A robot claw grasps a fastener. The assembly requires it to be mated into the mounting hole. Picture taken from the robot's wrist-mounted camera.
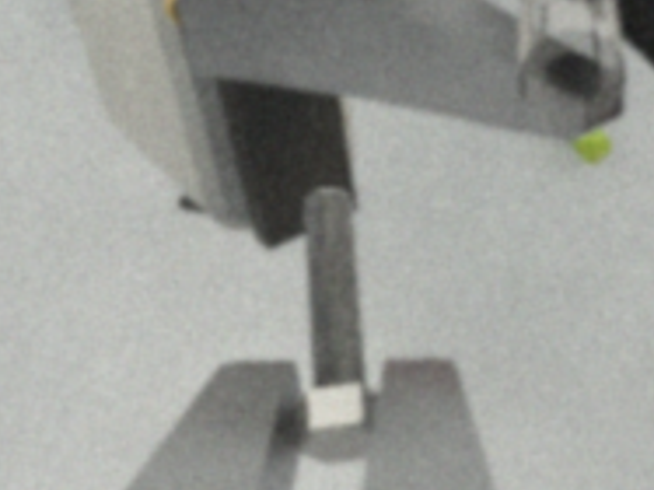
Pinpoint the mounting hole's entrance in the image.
[572, 80]

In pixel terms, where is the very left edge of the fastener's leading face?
[303, 203]

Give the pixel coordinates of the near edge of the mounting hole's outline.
[577, 52]

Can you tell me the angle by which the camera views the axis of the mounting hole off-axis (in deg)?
28

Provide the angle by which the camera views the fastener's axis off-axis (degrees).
53

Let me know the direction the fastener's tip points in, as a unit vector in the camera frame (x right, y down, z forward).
[-0.14, -0.87, 0.47]

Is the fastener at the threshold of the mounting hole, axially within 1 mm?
No

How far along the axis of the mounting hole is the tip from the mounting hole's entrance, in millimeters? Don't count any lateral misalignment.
10.6 mm

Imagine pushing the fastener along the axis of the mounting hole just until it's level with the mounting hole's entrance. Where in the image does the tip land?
[345, 135]

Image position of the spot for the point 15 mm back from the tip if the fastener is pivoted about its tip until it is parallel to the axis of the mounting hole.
[296, 323]

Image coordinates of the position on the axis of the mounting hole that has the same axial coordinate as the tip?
[577, 145]

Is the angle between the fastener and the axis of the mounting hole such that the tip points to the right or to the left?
Left

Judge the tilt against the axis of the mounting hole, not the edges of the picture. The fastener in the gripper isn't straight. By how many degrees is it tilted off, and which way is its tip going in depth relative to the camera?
18°, tip toward the camera

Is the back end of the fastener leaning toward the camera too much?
No

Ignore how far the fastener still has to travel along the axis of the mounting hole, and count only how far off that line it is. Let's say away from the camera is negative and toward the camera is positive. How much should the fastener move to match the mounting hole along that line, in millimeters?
+8.1 mm

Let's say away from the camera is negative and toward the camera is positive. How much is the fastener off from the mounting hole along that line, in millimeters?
-8.1 mm
